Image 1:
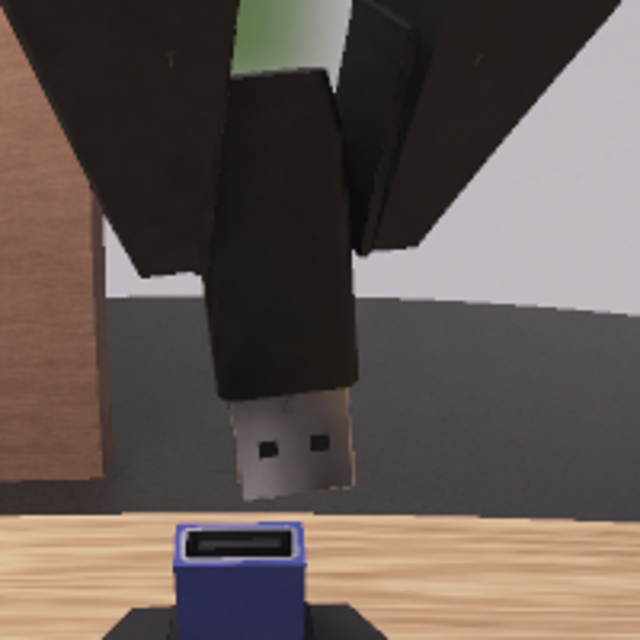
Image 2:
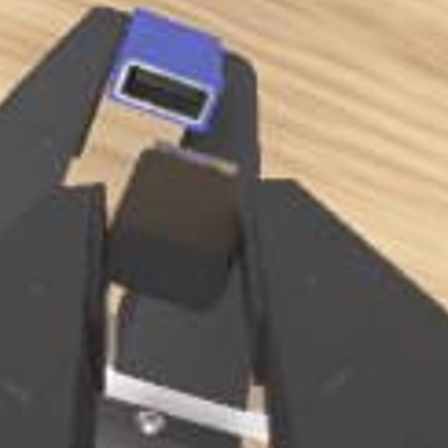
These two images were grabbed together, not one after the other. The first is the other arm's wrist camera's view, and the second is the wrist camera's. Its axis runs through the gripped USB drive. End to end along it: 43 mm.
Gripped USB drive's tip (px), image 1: [296, 485]
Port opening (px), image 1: [239, 543]
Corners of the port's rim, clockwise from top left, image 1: [186, 531], [291, 529], [293, 556], [185, 558]
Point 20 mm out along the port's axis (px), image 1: [238, 398]
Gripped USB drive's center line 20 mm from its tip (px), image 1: [279, 306]
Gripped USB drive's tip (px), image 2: [191, 166]
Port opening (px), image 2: [164, 92]
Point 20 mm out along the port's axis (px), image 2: [158, 147]
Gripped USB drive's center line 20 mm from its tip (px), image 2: [181, 206]
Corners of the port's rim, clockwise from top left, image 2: [130, 63], [210, 92], [197, 121], [118, 93]
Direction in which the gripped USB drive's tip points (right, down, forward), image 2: [-0.05, -0.32, 0.95]
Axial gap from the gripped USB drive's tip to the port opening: 12 mm
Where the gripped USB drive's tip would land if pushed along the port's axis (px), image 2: [192, 132]
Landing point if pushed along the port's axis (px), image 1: [293, 568]

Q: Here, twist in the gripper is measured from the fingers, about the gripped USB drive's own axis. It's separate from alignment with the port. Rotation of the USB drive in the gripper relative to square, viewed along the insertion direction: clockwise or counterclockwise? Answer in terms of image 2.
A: Clockwise

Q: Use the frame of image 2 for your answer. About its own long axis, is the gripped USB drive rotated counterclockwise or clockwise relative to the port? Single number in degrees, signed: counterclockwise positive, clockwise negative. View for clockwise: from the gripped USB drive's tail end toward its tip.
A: 3

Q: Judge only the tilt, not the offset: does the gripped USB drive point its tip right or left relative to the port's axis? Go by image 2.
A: Right

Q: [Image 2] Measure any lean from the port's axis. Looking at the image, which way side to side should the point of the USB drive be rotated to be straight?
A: Left

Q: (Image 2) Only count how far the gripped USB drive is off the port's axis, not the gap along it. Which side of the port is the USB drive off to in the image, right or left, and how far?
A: Right, 5 mm

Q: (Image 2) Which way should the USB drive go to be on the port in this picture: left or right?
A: left

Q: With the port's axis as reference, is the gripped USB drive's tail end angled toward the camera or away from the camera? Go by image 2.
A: Toward

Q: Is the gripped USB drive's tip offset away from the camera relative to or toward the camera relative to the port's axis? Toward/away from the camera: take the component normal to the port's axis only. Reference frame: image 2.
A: Away

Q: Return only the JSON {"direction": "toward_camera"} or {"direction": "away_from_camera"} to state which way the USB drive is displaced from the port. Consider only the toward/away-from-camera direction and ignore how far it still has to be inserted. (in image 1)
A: {"direction": "toward_camera"}

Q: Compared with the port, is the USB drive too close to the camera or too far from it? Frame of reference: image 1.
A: Too close
